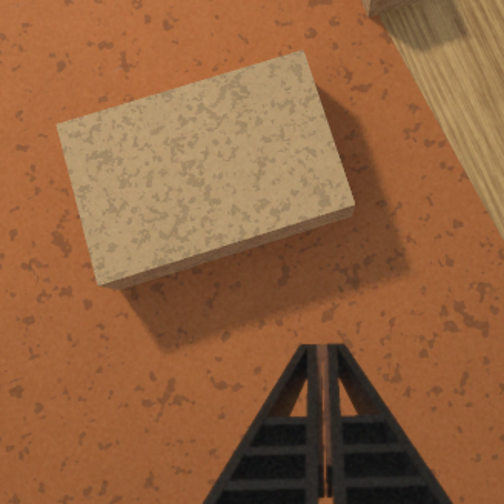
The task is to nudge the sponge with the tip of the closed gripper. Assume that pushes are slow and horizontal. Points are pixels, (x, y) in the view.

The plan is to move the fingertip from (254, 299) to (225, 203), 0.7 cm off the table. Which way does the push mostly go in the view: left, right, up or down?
up

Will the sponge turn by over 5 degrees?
No.
